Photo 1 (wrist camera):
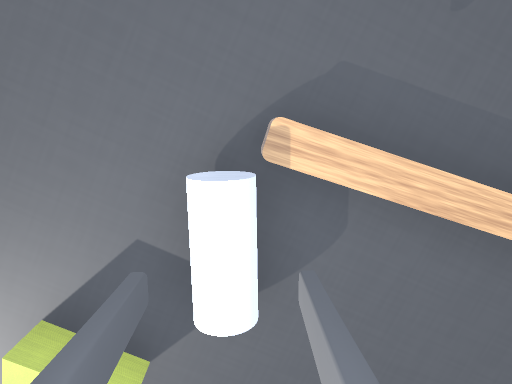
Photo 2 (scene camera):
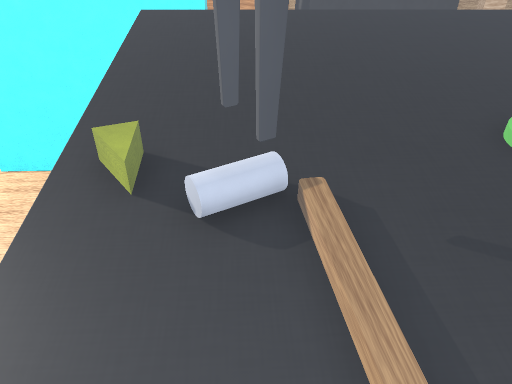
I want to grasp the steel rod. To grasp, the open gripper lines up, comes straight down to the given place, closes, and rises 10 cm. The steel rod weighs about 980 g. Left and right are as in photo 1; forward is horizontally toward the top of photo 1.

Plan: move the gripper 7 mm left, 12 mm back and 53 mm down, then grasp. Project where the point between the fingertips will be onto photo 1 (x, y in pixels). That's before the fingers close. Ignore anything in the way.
[218, 264]

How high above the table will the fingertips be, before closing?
37 mm

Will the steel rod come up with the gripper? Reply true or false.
false

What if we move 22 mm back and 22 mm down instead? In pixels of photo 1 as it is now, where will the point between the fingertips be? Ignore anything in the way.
[227, 307]

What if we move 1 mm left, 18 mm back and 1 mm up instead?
[221, 325]

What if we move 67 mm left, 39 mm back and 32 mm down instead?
[102, 330]

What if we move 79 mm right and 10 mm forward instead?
[409, 263]

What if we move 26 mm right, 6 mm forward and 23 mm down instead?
[279, 253]

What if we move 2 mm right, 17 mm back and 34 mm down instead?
[232, 287]

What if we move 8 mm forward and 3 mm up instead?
[223, 272]
